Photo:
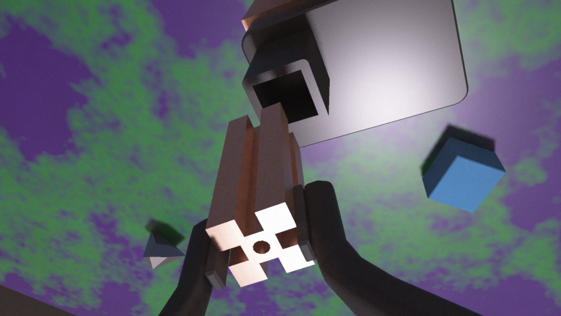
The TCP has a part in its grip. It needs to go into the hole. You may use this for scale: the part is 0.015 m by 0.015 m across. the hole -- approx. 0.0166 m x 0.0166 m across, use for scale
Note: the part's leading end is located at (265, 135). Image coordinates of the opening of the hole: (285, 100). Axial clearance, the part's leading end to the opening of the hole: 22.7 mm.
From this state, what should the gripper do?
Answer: Swing the part's back end 6° left and 7° farther from the camera, pivoting on its tip. Shift the part 3.5 mm right. Then push it straight in.
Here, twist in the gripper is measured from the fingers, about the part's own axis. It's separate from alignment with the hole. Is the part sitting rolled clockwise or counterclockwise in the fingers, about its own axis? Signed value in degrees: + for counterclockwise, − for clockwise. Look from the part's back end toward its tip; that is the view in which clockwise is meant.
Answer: 0
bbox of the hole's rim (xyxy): [252, 69, 318, 128]
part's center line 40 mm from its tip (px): (262, 225)
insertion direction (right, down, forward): [0.11, -0.56, 0.82]
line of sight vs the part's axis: 26°
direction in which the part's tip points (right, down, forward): [-0.02, -0.48, 0.88]
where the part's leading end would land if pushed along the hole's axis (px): (274, 99)
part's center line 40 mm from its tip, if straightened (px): (237, 238)
